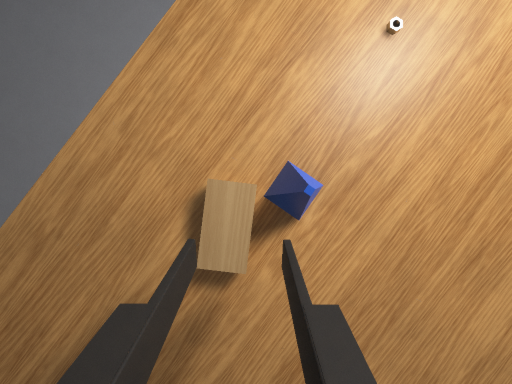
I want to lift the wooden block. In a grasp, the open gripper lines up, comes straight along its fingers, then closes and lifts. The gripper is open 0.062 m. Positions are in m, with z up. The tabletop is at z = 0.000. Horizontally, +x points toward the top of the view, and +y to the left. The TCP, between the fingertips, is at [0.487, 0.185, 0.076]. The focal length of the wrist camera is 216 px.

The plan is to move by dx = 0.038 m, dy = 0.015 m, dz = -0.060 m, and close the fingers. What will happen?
It's held firmly, and lifts cleanly.

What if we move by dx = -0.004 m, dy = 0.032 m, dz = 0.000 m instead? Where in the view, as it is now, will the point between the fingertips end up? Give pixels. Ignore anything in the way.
[195, 258]

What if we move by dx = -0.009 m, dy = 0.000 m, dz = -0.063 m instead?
[243, 243]

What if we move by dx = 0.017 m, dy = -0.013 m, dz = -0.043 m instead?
[256, 221]

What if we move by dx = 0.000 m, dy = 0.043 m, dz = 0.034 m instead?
[159, 270]

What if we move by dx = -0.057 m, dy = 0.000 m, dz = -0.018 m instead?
[240, 317]

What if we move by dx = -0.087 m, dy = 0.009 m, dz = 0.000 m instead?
[227, 372]

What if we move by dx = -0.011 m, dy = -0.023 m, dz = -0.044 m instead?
[267, 251]
